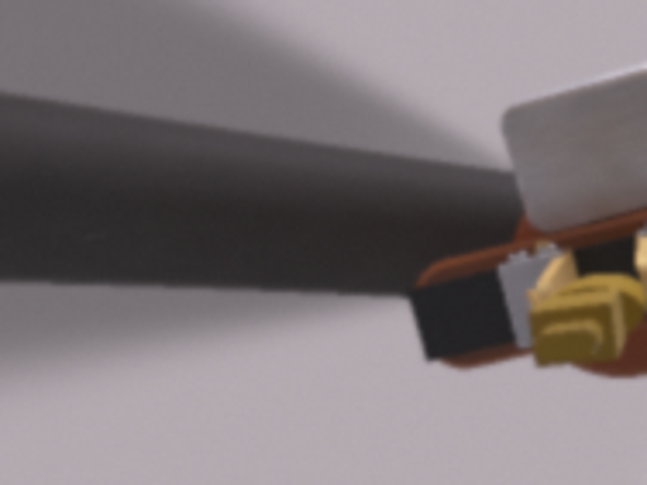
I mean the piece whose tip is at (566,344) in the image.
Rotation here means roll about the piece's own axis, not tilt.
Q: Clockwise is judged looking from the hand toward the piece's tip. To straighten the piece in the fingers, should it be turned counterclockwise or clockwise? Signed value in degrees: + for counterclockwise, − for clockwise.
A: -6
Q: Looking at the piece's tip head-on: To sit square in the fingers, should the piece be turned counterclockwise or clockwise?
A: Counterclockwise
